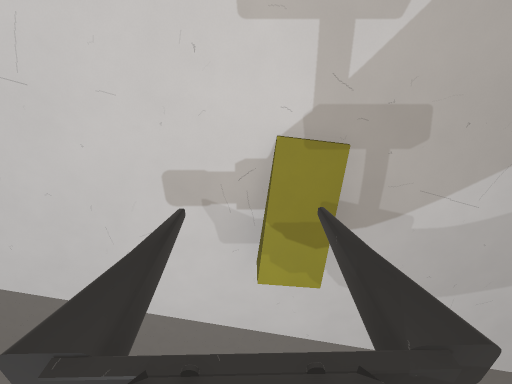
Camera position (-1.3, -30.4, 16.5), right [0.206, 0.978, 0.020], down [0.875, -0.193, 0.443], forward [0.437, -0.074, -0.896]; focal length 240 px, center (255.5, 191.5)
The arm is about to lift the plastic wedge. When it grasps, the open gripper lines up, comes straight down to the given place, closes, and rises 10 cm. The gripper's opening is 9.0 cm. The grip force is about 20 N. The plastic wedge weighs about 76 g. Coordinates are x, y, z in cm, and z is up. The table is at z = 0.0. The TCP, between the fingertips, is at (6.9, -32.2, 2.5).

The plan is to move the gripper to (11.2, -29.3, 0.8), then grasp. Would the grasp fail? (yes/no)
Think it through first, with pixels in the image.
Open fingertips: (242, 239) and (352, 237)
Their height above the table: 0.8 cm
Way in: clear.
The fingers overlap it by 1.3 cm from their tips.
Width at the pads: 5.1 cm
Once gripped, the pads press on it about 5° from head-on.
Weight: about 76 g
Center of mass: (295, 231), 0.8 cm horizontally from the middle of where it's gripped
The pads can hold that.
Answer: no
